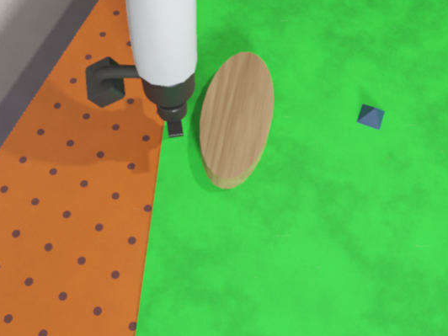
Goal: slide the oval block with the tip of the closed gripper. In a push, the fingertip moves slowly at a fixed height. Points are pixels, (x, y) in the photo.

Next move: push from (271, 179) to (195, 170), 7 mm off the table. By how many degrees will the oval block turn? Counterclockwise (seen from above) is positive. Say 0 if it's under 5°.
-34
